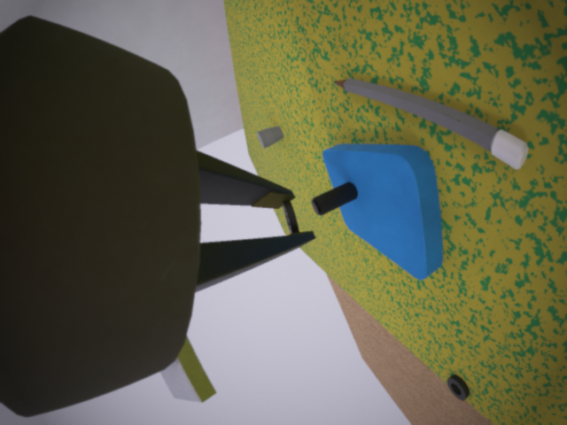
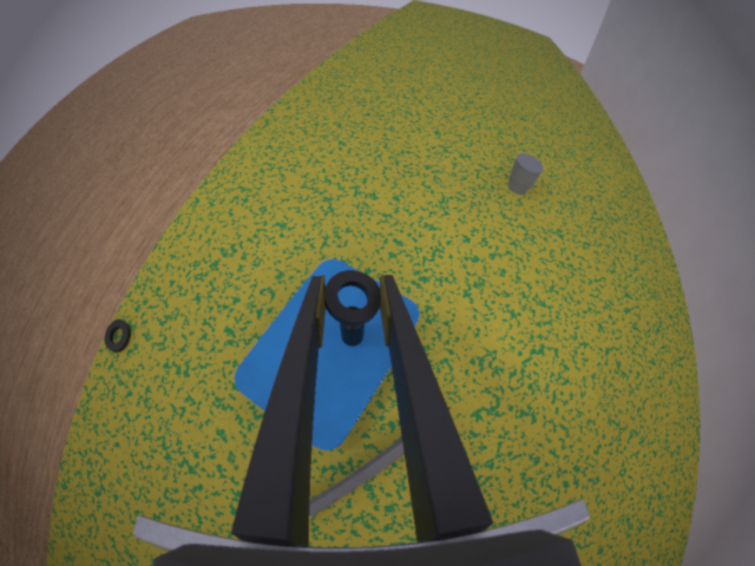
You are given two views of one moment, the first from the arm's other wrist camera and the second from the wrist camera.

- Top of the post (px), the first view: x=314, y=207
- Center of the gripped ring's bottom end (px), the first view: x=294, y=218
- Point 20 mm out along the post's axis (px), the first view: x=286, y=221
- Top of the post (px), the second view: x=352, y=316
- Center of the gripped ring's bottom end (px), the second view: x=351, y=299
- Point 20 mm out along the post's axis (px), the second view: x=351, y=298
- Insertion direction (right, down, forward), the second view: [-0.07, 0.49, 0.87]
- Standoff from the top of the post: 14 mm
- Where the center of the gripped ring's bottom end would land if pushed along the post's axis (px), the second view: x=352, y=312
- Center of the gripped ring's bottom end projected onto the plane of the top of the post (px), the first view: x=314, y=208
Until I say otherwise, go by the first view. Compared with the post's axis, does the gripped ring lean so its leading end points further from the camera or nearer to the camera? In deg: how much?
Nearer, 2°
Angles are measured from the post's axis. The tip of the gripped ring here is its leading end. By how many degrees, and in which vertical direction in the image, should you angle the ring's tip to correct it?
10° up
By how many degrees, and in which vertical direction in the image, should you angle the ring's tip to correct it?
10° up
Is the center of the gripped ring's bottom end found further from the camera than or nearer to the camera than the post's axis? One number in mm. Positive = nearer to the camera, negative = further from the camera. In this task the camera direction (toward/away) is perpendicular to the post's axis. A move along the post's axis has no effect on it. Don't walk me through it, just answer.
-2
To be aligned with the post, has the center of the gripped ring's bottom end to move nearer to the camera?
Yes
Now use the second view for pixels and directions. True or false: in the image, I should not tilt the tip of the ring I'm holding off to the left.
True
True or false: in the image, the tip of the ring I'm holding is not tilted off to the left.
False
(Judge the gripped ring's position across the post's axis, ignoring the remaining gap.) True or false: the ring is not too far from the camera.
False
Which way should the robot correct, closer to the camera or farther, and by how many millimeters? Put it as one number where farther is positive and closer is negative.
-2 mm
